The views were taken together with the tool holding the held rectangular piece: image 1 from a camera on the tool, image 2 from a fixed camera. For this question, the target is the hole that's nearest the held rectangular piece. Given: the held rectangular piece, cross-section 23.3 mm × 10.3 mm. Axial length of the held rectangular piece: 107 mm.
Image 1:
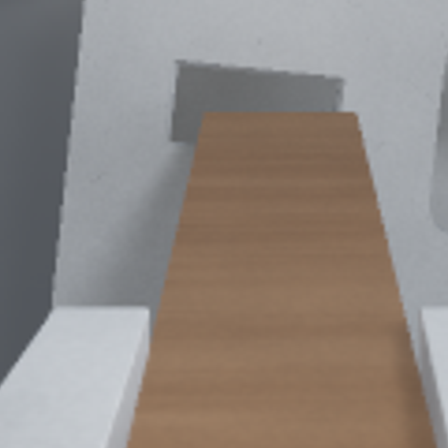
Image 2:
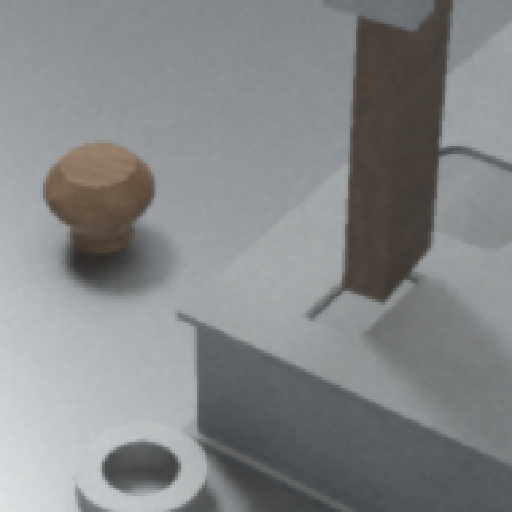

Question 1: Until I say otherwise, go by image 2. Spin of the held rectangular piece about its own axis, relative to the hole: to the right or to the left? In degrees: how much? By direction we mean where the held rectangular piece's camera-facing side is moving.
right, 6 degrees
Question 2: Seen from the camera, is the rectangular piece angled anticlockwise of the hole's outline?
Yes
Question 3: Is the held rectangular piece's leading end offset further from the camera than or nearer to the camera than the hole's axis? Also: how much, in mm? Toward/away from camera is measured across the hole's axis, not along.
further, 2.5 mm
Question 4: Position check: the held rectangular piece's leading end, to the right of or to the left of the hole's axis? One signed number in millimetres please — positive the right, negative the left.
+4.8
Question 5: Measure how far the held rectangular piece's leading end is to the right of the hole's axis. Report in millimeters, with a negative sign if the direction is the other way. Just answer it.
+4.8
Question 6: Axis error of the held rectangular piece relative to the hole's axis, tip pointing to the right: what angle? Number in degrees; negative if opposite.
-1
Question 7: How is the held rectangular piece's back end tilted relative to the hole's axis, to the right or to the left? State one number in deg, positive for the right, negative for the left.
+1
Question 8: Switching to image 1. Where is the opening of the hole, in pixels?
(253, 114)
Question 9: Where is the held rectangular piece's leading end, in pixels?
(280, 145)
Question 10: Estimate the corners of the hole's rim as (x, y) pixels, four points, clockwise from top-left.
(177, 65), (338, 83), (329, 162), (168, 145)
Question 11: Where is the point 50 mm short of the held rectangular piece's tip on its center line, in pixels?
(280, 279)
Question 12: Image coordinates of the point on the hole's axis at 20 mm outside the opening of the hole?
(248, 150)
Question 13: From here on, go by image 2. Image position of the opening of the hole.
(364, 295)
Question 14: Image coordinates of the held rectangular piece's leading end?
(387, 268)
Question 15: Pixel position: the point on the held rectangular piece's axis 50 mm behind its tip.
(400, 81)
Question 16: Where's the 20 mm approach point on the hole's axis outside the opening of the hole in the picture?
(367, 225)
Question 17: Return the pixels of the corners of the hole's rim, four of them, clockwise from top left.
(308, 315), (372, 256), (419, 276), (356, 336)
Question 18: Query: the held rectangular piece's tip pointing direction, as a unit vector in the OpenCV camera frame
[0.06, 0.76, 0.65]
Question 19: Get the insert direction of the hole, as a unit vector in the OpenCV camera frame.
[0.08, 0.76, 0.65]
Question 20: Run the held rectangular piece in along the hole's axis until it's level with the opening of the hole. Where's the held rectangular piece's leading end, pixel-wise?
(386, 289)
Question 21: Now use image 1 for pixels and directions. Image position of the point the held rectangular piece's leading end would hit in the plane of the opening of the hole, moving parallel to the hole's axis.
(280, 134)
